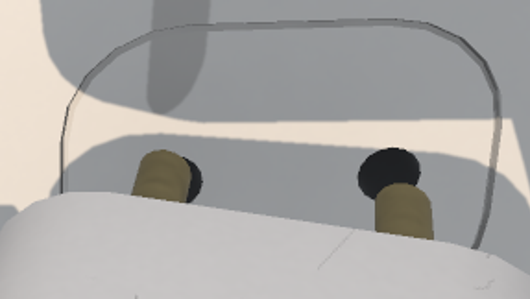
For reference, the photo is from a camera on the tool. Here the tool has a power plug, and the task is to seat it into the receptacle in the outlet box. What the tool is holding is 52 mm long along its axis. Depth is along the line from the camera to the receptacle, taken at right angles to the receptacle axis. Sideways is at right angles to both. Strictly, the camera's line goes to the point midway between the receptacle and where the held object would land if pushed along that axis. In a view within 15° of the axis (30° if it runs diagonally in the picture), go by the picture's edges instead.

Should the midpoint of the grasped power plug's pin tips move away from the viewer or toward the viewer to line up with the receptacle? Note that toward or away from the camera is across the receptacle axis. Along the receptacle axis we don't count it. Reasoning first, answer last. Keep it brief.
Leading end at (281, 185), receptacle at (280, 179)
Gap along the axis ≈ 4.8 mm
Pushed straight in, it lands at (268, 150)
Its miss has a component of 30.9 px toward the viewer
Scale that way ≈ 9.81 px/mm
Offset = 30.9 / 9.81 = 3.1 mm
=> Away

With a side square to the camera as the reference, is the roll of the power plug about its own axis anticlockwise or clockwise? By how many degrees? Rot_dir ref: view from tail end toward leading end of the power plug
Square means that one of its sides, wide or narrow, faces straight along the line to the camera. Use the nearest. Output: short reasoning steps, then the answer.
Across its leading end, its midline runs from (140, 165) to (430, 206)
Square to the camera, that would run from (140, 162) to (429, 209)
So it's rolled about 1° anticlockwise
=> 1 deg anticlockwise
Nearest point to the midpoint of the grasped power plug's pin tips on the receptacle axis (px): (294, 214)
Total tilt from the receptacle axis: 17 deg
